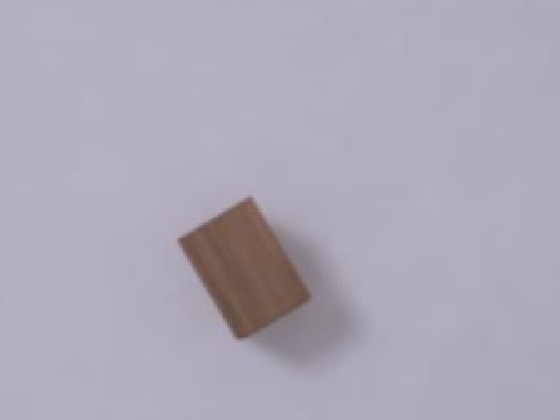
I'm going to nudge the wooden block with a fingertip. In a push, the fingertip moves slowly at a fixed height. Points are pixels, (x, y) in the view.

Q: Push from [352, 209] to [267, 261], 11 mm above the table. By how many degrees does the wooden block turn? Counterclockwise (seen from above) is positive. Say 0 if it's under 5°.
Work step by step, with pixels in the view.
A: In the view, it goes mostly left.
The center of mass is at [247, 272].
The push's line passes through the center of mass.
Pushing left, through the center of mass, slides it with almost no turn.
Answer: 0
